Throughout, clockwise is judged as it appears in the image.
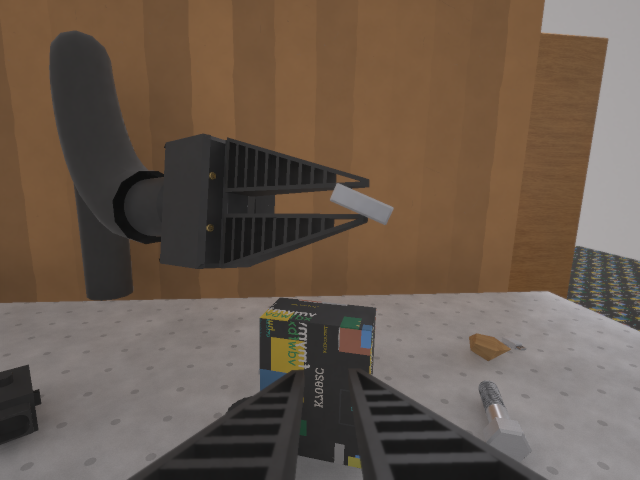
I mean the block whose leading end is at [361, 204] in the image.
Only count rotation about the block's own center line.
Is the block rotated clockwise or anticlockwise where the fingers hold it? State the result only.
clockwise

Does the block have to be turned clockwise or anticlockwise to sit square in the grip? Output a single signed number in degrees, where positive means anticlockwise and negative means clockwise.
22
